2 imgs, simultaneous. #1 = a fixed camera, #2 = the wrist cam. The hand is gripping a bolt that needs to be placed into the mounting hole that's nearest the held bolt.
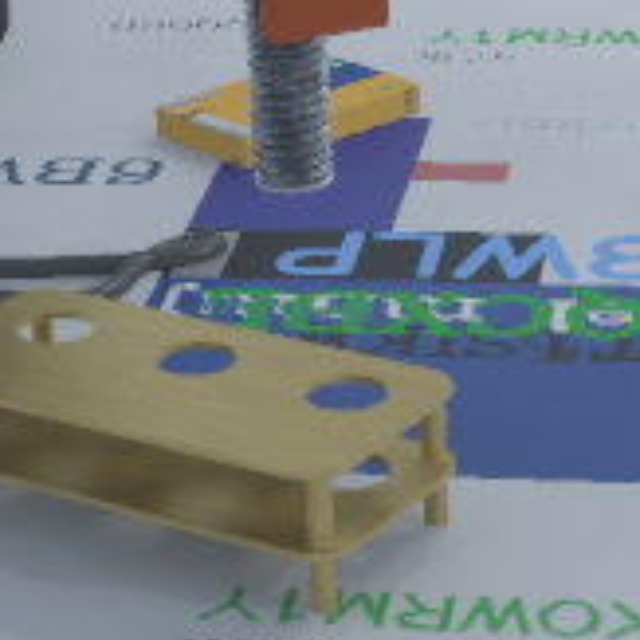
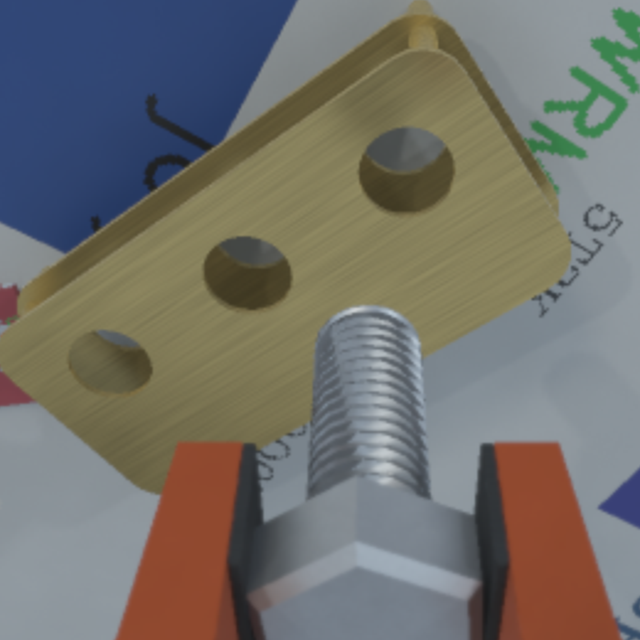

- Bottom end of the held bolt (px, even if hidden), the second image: [368, 347]
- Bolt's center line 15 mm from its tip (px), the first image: [290, 107]
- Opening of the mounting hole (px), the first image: [346, 392]
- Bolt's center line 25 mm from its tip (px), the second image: [368, 459]
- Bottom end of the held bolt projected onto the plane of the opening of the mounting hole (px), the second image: [368, 205]

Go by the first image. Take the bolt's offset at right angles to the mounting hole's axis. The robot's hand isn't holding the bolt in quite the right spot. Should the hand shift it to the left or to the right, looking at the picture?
It should shift it to the right.

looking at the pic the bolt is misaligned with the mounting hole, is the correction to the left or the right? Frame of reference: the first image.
to the right
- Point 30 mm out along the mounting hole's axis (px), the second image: [412, 263]
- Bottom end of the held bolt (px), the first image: [294, 180]

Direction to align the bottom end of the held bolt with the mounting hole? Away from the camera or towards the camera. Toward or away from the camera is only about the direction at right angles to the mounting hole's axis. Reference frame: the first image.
Towards

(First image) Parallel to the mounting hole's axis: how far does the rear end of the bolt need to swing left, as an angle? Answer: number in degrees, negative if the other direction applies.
0
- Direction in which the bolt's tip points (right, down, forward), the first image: [0.07, 0.95, 0.31]
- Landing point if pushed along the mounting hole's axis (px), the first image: [305, 386]
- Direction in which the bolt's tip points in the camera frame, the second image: [0.00, -0.68, 0.73]
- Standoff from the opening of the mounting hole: 43.5 mm
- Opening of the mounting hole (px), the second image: [406, 173]
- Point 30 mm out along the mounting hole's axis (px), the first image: [339, 250]

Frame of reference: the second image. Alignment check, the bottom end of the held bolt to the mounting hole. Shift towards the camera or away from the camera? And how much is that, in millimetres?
5.8 mm towards

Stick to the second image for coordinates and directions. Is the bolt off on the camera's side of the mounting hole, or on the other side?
the other side
